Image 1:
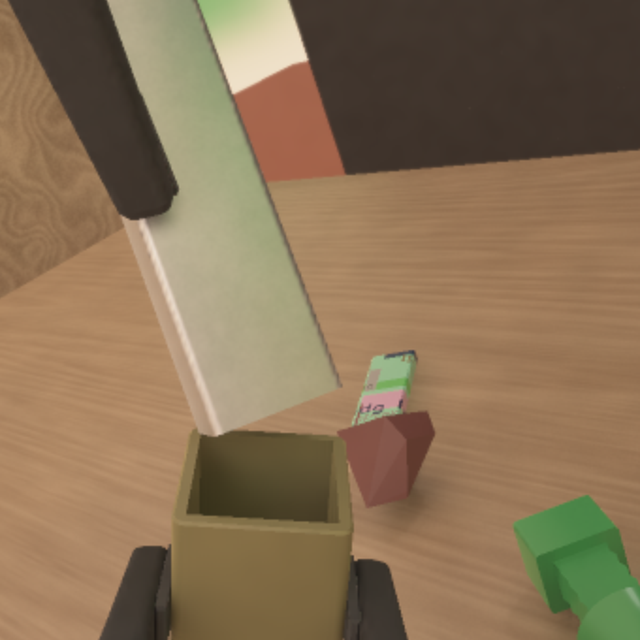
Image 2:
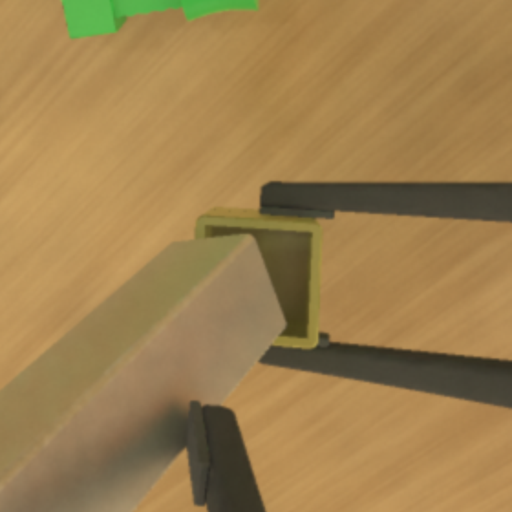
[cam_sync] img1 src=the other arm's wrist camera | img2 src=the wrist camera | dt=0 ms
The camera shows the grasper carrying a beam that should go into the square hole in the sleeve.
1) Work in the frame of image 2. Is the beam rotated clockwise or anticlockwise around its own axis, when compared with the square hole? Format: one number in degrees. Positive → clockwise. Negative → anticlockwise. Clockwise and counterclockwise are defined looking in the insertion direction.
-17

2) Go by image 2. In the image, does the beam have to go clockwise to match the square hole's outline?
Yes.

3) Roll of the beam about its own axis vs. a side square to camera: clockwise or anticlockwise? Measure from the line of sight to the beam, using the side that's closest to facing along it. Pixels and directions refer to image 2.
Clockwise

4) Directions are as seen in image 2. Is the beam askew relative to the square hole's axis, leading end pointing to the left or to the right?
Right

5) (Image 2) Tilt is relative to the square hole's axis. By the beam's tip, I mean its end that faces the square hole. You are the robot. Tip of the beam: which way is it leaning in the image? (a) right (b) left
a

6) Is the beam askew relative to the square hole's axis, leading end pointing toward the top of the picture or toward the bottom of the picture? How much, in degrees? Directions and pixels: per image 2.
22° up

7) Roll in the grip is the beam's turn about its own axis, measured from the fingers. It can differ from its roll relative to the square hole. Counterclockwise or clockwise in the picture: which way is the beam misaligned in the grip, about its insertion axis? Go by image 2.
counterclockwise

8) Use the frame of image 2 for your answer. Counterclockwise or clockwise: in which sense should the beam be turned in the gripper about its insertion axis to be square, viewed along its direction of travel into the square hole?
Clockwise

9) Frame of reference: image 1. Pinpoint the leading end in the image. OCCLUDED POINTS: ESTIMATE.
(267, 410)

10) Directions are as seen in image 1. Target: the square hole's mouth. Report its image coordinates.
(265, 474)

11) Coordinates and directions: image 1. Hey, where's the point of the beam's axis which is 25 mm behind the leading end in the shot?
(210, 256)

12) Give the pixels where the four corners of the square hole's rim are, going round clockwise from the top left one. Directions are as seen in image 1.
(200, 433), (333, 440), (339, 523), (185, 514)

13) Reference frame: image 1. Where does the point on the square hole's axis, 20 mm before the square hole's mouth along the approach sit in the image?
(271, 353)

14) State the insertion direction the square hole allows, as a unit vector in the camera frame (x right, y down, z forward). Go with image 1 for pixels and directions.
[-0.04, 0.93, 0.36]

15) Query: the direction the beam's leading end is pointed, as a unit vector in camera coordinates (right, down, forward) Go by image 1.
[0.35, 0.93, -0.08]

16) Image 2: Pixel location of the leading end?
(225, 284)

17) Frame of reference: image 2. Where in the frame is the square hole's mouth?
(255, 280)

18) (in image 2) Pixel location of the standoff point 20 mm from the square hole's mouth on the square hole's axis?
(252, 295)

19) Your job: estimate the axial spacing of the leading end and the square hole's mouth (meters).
0.0077

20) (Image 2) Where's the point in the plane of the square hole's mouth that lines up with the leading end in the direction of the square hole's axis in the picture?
(227, 279)

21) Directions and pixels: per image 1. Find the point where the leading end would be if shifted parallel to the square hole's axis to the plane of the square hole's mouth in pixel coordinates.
(265, 454)

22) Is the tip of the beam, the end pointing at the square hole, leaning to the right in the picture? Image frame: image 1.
Yes

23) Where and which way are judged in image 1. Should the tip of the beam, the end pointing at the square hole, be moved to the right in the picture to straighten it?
No
